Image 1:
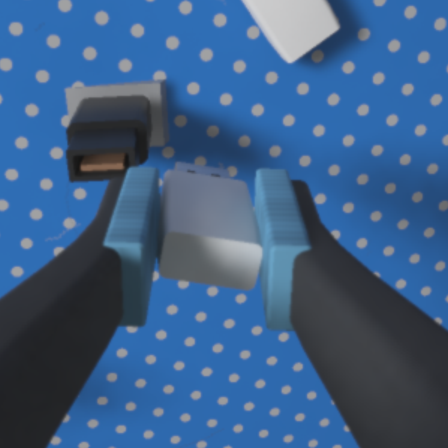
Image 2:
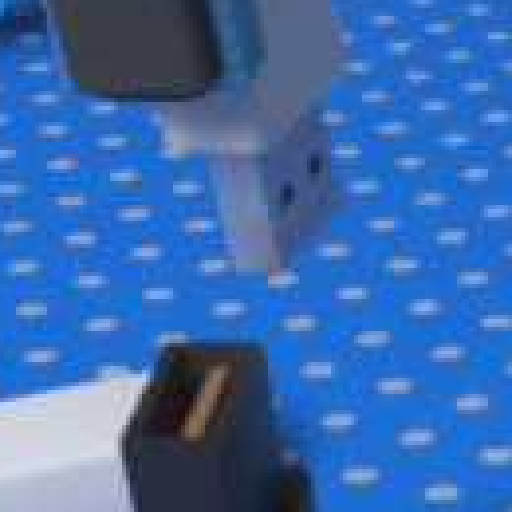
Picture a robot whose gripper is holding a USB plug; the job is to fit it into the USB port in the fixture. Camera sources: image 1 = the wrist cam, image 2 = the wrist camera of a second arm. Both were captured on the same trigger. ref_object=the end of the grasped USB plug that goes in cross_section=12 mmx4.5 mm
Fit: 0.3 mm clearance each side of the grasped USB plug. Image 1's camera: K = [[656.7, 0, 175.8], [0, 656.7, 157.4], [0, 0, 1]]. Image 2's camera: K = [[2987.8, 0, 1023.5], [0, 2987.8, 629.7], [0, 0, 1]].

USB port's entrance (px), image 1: [101, 164]
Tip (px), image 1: [200, 174]
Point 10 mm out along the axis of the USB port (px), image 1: [95, 183]
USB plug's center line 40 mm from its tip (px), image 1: [210, 257]
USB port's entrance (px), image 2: [192, 392]
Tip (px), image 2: [289, 239]
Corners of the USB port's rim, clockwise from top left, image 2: [179, 349], [244, 350], [206, 436], [139, 436]
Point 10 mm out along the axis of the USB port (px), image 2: [171, 280]
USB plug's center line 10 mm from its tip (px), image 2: [265, 130]
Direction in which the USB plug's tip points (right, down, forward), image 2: [0.06, 0.81, 0.58]
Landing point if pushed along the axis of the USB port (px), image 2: [291, 252]
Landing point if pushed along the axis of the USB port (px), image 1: [200, 172]
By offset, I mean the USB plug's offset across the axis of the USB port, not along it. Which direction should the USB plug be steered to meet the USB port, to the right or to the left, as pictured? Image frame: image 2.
It should be steered to the left.
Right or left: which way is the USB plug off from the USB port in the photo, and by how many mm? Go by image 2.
Right, 10 mm
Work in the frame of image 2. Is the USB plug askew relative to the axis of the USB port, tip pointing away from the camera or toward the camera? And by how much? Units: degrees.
Toward, 2.0°
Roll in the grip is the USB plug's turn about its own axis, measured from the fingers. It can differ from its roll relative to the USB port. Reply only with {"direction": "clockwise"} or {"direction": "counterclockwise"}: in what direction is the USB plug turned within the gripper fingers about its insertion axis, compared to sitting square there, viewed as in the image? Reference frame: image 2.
{"direction": "clockwise"}
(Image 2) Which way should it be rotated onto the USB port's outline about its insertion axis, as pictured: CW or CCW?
CCW
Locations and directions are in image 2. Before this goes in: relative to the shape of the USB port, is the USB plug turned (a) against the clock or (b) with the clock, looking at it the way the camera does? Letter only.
b
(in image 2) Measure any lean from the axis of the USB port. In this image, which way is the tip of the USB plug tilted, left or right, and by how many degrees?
Right, 3.0 degrees
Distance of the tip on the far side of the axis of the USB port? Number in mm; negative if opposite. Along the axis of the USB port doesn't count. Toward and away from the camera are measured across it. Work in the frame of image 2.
20
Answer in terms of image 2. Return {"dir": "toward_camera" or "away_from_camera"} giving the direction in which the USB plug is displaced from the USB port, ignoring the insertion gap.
{"dir": "away_from_camera"}
